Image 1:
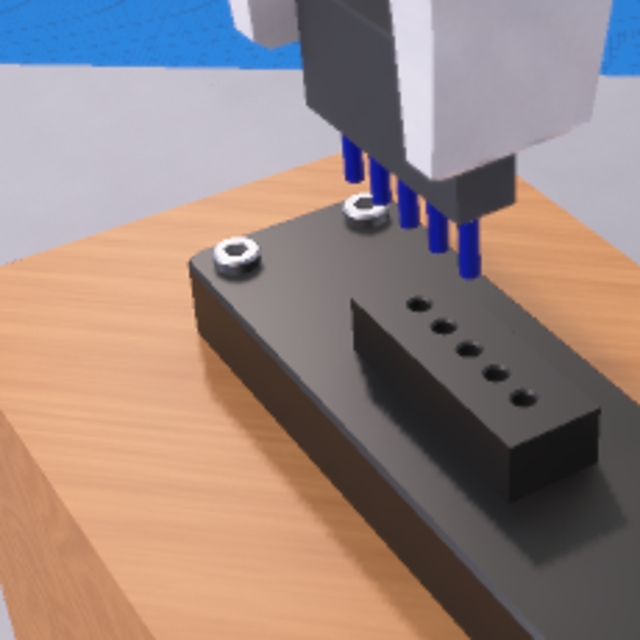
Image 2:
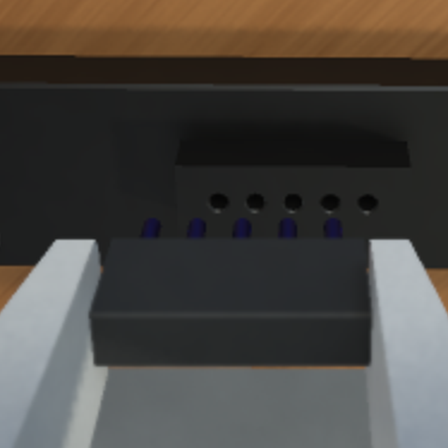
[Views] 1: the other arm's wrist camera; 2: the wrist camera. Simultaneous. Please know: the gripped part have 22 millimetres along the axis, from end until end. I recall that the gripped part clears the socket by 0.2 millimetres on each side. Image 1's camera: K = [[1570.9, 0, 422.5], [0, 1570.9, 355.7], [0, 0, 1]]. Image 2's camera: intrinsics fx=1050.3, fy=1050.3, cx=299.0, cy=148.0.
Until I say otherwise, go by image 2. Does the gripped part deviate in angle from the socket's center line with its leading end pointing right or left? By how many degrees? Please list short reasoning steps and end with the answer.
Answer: Leading end at [242, 225]
20 mm back along its center line: [232, 330]
If it were straight, that would be at [231, 334]
The difference has a component of 0.6 px right
At about 10.47 px/mm, that's 0.6 / 10.47 = 0.1 mm
Its back end leans asin(0.1 / 20) = 0° that way
So: 0°
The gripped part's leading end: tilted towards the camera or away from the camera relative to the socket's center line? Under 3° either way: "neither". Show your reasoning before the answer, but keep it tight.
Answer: If it were straight, the gripped part would be seen about 31° from end-on
It's seen about 30° from end-on
Its back end leans 31 - 30 = 1° towards the camera, so its leading end points away from the camera
So: neither
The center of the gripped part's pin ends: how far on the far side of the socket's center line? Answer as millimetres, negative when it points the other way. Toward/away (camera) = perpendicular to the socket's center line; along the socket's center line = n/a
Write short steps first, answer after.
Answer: Image 2: leading end at [242, 225], socket at [292, 203]
Image 1: leading end at [409, 223], socket at [469, 349]
Let g be the gap along the axis, d the offset away from image 2's camera, and s the offset to the right in image 2
s ≈ -6.0 mm
In image 2 it looks 2.6 mm out along the axis: 0.5 g + 0.87 d + 0.04 s = 2.6
In image 1 it looks 11.9 mm out along the axis: 0.8 g + 0.3 d + 0.52 s = 11.9
Solving: g = 22.4 mm, d = -9.6 mm
So: -9.6
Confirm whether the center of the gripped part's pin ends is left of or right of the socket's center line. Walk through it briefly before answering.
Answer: Leading end at [242, 225], socket at [292, 203]
Gap along the axis ≈ 22.8 mm
Pushed straight in, it lands at [251, 136]
Its miss has a component of 45.0 px left
Scale that way ≈ 7.46 px/mm
Offset = 45.0 / 7.46 = 6.0 mm
So: Left
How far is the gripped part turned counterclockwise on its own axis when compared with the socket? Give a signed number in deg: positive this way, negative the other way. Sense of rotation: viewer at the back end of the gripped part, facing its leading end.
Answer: 0
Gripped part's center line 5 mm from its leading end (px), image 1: [407, 178]
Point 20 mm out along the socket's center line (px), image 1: [467, 191]
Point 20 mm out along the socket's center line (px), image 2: [291, 287]
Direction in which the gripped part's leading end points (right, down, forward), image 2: [0.00, -0.44, 0.90]
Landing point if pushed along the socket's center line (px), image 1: [416, 409]
